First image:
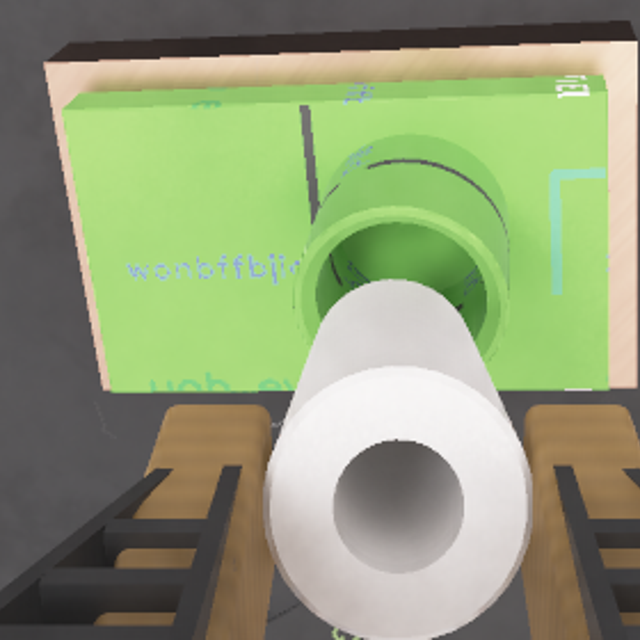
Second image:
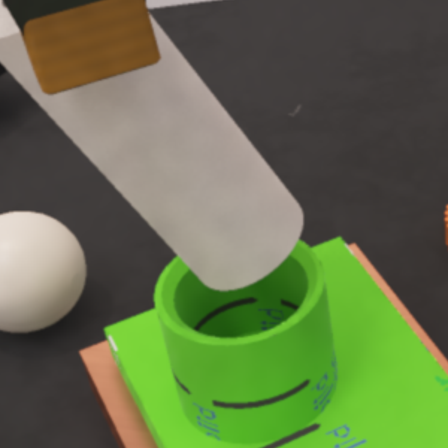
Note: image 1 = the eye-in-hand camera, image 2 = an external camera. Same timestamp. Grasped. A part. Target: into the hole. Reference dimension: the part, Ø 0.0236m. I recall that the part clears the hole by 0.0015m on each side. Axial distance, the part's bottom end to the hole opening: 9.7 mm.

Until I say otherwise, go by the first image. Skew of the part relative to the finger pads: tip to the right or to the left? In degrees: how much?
Left, 1°
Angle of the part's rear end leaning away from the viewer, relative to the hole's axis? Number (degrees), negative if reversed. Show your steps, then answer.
If it were straight, the part would be seen about 34° from end-on
It's seen about 11° from end-on
Its rear end leans 34 - 11 = 23° toward the viewer, so its tip points away from the viewer
Final answer: -23
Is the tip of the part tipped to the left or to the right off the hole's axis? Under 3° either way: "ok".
ok
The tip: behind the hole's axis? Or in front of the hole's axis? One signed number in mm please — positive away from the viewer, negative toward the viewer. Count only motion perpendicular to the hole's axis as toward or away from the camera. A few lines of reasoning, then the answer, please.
The first image: tip at (393, 361), hole at (399, 306)
The second image: tip at (249, 241), hole at (240, 283)
Let g be the gap along the axis, d the offset away from the first image's camera, and s the offset to the right in the first image
s ≈ 0.3 mm
In the first image it looks 7.8 mm out along the axis: 0.51 g + 0.86 d = 7.8
In the second image it looks 7.5 mm out along the axis: 0.74 g + 0.03 d + 0.67 s = 7.5
Solving: g = 9.7 mm, d = 3.3 mm
Final answer: +3.3
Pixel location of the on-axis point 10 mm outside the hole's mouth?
(393, 342)
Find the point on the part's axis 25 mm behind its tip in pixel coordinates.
(394, 399)
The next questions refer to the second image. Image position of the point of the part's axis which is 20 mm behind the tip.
(192, 174)
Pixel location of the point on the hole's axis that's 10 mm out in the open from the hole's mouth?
(232, 245)
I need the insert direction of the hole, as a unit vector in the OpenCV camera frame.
[0.00, 0.78, 0.62]
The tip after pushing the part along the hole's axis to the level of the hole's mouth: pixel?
(256, 277)
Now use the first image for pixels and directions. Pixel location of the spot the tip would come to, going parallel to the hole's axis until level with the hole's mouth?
(399, 325)
